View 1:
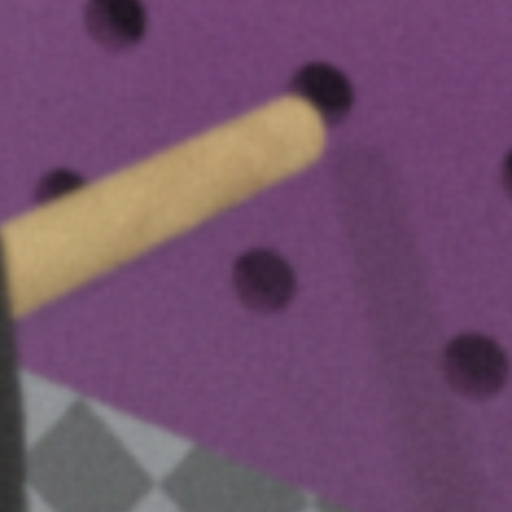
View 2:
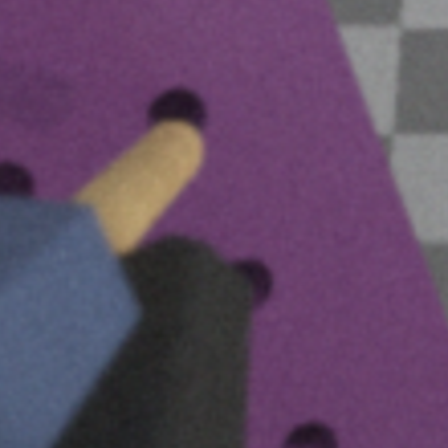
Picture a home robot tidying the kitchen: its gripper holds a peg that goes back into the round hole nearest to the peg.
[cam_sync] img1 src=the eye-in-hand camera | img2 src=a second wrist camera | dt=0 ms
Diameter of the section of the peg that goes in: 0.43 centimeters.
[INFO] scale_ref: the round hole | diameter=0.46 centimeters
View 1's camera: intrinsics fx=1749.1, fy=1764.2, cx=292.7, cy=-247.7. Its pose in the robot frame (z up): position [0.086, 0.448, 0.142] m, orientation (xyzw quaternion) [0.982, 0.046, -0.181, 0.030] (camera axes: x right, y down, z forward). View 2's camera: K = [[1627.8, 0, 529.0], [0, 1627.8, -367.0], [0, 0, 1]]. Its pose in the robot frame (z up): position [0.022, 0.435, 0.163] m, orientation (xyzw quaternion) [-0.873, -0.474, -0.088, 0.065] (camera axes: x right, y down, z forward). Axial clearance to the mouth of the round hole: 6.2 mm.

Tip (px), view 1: [294, 132]
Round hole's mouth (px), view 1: [319, 95]
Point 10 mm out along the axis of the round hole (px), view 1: [281, 140]
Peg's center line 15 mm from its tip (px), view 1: [149, 202]
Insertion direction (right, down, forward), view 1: [0.25, -0.08, 0.97]
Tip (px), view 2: [172, 152]
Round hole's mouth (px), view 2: [176, 117]
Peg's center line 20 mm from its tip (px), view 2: [121, 203]
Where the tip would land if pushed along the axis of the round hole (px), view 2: [168, 120]
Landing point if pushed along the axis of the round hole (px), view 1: [317, 105]
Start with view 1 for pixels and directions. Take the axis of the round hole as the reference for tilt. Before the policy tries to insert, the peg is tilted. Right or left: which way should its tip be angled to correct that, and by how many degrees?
Left, 18 degrees
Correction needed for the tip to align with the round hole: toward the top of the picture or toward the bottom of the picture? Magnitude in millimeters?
Up, 0.6 mm
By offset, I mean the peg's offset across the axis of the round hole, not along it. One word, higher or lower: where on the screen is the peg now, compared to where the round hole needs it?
lower
